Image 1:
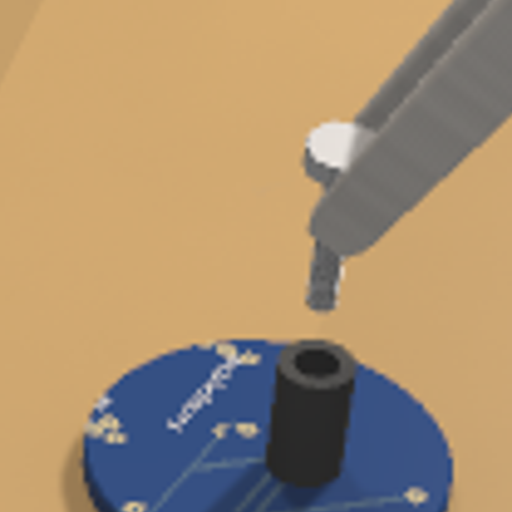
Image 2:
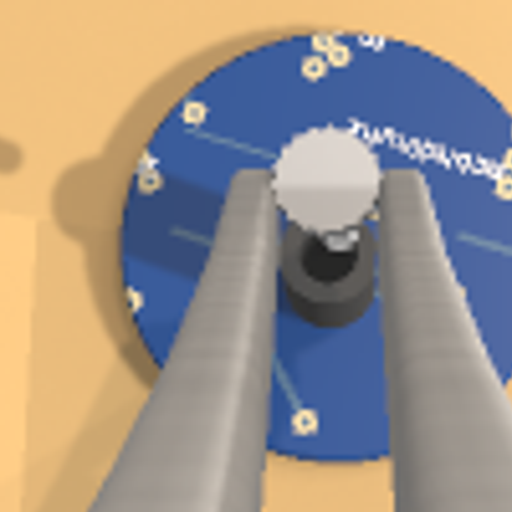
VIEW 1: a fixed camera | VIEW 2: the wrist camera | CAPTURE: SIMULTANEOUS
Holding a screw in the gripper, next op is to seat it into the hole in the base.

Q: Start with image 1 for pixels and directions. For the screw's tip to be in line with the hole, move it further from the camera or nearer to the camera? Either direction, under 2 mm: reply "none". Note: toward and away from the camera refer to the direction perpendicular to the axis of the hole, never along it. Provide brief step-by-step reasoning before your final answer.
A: Leading end at (321, 303), hole at (317, 363)
Gap along the axis ≈ 6.4 mm
Pushed straight in, it lands at (313, 356)
Its miss has a component of 6.2 px further from the camera
Scale that way ≈ 6.41 px/mm
Offset = 6.2 / 6.41 = 1.0 mm
Final answer: none
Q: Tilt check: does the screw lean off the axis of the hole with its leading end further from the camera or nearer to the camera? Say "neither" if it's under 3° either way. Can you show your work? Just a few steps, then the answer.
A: If it were straight, the screw would be seen about 53° from end-on
It's seen about 51° from end-on
Its top leans 53 - 51 = 2° nearer to the camera, so its leading end points further from the camera
Final answer: neither
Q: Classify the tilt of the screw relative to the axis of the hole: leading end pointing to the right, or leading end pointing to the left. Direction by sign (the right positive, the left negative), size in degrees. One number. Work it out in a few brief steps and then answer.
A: Leading end at (321, 303)
10 mm back along its center line: (333, 219)
If it were straight, that would be at (332, 216)
The difference has a component of 1.5 px to the right
At about 10.83 px/mm, that's 1.5 / 10.83 = 0.1 mm
Its top leans asin(0.1 / 10) = 1° that way, so its leading end points to the left
Final answer: -1
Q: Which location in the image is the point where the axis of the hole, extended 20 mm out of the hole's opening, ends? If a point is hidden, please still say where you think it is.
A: (340, 191)
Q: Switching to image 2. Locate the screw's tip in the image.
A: (339, 231)
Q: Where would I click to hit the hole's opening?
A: (328, 254)
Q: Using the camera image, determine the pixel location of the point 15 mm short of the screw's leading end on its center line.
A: (329, 190)
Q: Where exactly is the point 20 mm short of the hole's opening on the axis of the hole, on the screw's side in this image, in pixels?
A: (324, 197)
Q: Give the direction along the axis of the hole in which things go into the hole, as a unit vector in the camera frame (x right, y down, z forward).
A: [0.01, 0.25, 0.97]
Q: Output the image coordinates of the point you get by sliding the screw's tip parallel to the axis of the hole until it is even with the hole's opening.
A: (340, 248)
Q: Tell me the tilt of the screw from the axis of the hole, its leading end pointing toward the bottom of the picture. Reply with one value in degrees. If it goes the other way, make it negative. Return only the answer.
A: -1
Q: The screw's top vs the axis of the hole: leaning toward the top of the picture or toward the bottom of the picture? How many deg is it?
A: down, 1°
